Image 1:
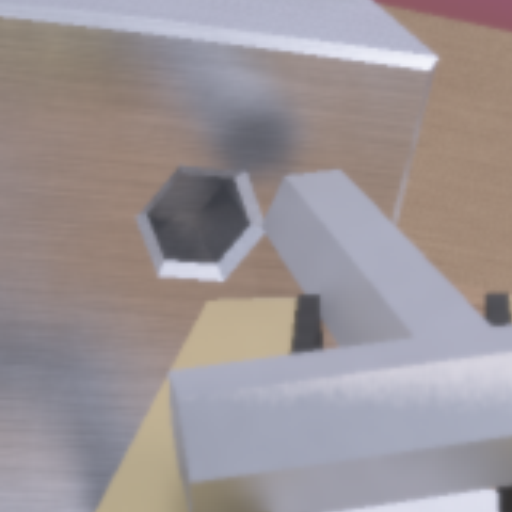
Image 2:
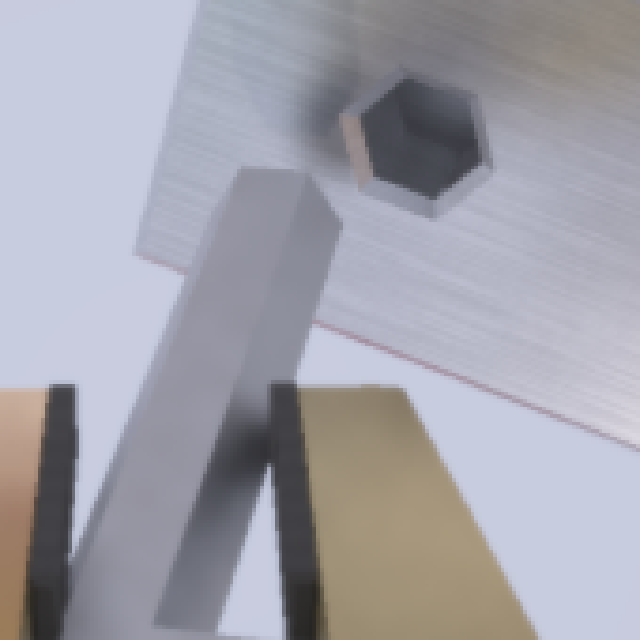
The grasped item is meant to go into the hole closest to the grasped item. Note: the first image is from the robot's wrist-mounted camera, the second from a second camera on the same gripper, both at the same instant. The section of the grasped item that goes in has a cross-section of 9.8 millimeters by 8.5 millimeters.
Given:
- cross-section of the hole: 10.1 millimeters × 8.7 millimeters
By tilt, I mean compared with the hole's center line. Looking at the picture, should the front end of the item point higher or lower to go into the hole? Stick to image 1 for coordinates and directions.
higher
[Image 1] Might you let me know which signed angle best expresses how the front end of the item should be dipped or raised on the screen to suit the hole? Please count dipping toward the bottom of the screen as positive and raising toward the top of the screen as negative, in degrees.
-9.7°
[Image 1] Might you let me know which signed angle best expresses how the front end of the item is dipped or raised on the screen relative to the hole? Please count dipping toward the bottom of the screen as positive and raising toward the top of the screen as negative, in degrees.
+9.7°
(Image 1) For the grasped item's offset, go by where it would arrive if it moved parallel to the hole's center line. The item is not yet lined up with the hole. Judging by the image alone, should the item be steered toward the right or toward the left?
Toward the left
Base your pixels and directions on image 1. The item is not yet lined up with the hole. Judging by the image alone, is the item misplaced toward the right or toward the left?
Toward the right
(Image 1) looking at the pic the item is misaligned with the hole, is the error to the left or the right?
to the right
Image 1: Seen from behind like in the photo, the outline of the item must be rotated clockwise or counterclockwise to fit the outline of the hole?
clockwise
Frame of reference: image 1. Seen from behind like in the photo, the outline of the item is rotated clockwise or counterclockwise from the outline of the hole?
counterclockwise
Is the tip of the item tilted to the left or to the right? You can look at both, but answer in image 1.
The tip is tilted to the right.
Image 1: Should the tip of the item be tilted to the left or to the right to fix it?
The tip should be tilted to the left.
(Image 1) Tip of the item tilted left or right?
Right
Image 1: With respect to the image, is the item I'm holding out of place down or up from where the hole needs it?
up
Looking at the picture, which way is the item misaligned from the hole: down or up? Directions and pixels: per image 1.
Up
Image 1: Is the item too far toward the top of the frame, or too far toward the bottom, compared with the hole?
Too far toward the top
